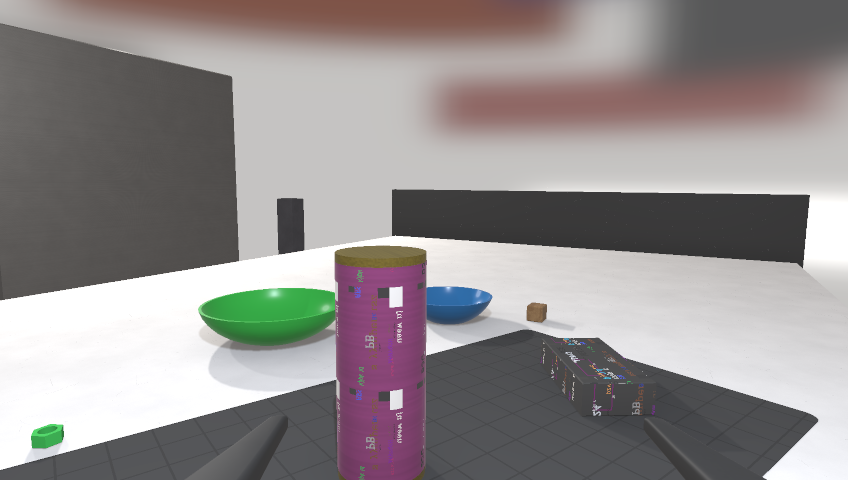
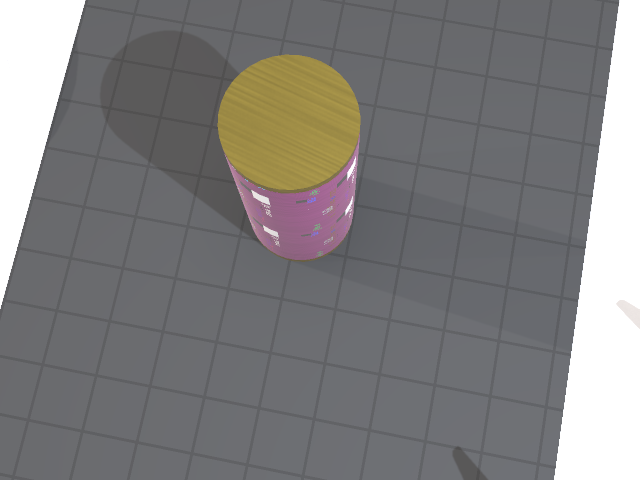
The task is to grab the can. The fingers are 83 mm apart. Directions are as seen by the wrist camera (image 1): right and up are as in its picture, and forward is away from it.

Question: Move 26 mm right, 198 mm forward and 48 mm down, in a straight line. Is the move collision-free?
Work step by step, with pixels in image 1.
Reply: Path of the gripper's tip: (465, 423) to (480, 383)
Height above the table: 118 mm to 47 mm
After 162 mm, a finger hits the can at (398, 385).
Answer: No

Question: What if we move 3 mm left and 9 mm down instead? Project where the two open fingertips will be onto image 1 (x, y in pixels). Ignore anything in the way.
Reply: (275, 459) and (631, 461)

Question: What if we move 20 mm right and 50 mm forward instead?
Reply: (389, 367) and (637, 368)

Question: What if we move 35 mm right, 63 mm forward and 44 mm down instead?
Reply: (433, 478) and (663, 479)

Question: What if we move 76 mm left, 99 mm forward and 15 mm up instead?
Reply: (176, 303) and (367, 304)

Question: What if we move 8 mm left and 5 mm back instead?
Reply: (247, 431) and (620, 433)

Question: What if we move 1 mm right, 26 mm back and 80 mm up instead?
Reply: (254, 33) and (712, 36)

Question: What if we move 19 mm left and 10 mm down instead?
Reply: (207, 467) and (562, 469)
